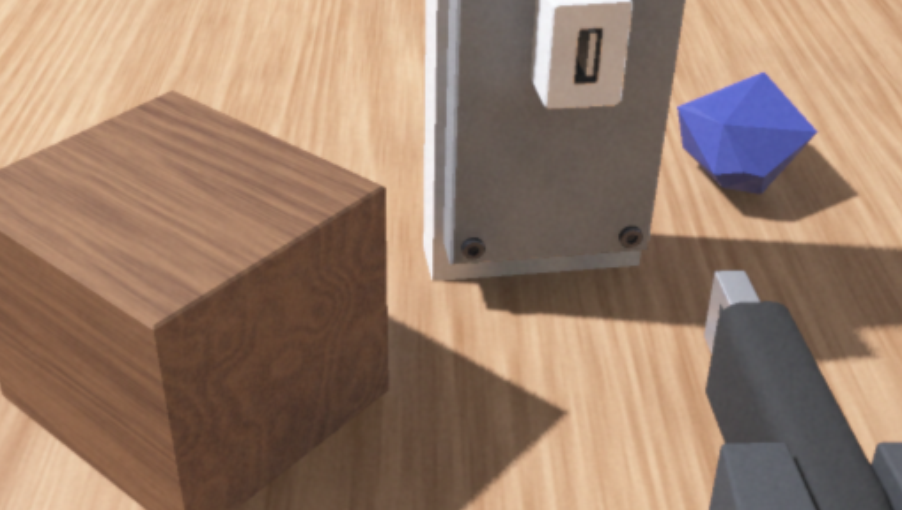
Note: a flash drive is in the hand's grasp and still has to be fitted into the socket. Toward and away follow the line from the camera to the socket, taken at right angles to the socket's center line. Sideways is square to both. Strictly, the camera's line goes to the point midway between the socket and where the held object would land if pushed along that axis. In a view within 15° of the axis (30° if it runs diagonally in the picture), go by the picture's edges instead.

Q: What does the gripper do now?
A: Tilt the flash drive's back end 3.6° to the right and 6.4° further from the camera, pivoting on its tip. Move the flash drive 1.5 mm to the right. Then push it straight in.
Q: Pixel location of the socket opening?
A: [588, 56]
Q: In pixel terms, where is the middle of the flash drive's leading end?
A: [724, 304]
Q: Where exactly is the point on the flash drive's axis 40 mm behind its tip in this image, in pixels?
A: [809, 493]
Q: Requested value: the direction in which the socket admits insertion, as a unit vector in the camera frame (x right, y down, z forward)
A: [-0.10, -0.58, 0.81]
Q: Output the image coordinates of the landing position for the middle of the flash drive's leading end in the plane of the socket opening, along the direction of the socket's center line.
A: [581, 59]
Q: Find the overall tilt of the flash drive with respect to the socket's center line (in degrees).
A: 7.3°
